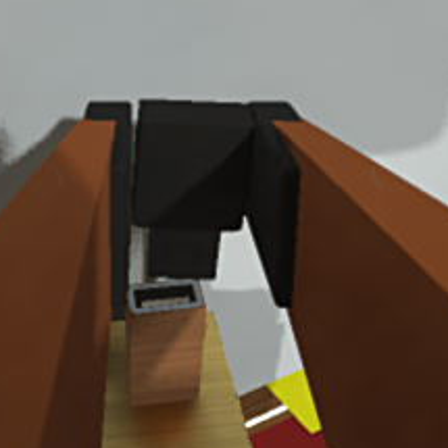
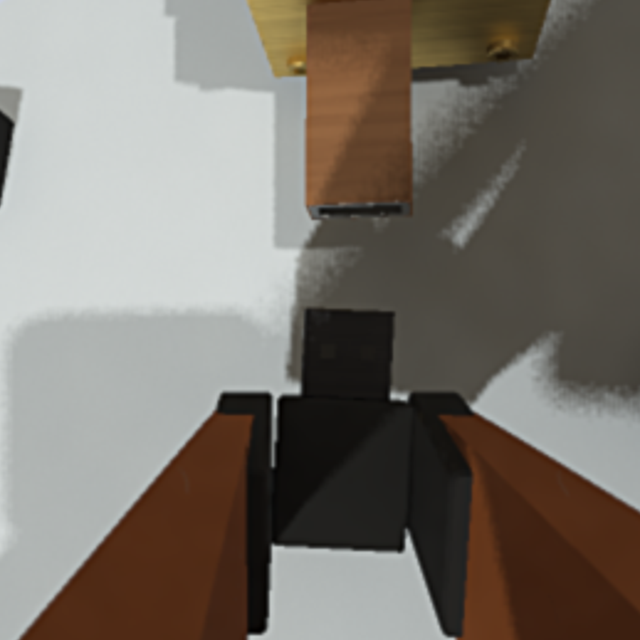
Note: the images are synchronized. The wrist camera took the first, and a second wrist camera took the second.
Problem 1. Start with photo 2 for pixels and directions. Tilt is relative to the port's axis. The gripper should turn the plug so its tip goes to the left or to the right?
So the tip goes to the left.

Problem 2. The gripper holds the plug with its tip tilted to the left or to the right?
The tip is tilted to the right.

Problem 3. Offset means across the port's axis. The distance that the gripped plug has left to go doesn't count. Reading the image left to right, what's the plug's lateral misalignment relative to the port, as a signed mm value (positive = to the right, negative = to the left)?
-2 mm

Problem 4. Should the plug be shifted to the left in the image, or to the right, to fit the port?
It should be shifted to the right.

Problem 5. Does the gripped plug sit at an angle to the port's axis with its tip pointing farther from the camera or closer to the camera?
Closer

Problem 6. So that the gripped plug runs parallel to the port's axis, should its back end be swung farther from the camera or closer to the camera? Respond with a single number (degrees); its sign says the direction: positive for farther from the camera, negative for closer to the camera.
-7

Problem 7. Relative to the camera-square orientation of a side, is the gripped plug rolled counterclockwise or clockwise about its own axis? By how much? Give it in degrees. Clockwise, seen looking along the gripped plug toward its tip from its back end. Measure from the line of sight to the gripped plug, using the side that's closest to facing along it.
Clockwise, 4°

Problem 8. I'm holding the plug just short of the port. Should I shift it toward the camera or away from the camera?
I should shift it away from the camera.
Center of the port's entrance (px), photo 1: [164, 296]
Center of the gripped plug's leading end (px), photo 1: [180, 271]
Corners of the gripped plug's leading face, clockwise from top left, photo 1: [146, 261], [213, 264], [215, 281], [146, 278]
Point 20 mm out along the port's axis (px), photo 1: [167, 222]
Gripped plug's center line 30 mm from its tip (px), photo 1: [194, 122]
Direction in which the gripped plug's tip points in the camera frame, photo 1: [-0.04, 0.89, 0.45]
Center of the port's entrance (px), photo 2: [359, 210]
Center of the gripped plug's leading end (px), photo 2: [348, 310]
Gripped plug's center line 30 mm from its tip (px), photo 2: [337, 529]
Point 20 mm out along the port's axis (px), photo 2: [360, 345]
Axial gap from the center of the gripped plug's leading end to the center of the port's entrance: 16 mm
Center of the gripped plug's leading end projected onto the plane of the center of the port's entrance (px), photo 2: [348, 193]
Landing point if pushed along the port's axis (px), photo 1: [177, 330]

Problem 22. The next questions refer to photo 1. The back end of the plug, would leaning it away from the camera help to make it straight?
No

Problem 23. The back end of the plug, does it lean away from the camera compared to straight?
Yes

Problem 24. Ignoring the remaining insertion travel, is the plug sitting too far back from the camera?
No.
